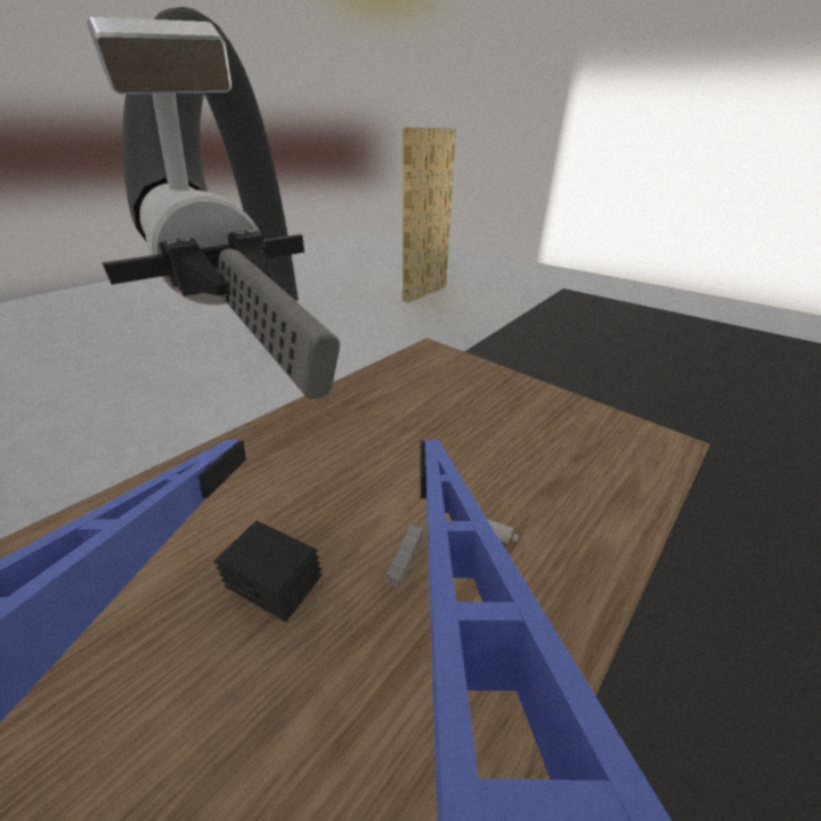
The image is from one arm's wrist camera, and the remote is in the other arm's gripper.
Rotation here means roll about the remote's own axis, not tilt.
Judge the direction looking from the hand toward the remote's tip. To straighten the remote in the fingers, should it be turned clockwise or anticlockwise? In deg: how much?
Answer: 16 degrees clockwise

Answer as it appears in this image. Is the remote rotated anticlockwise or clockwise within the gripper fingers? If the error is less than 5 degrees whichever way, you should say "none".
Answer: Clockwise

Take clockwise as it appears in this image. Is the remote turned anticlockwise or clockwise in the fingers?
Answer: Clockwise

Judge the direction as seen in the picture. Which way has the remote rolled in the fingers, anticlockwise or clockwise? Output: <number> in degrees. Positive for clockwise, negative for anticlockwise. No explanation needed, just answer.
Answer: 16
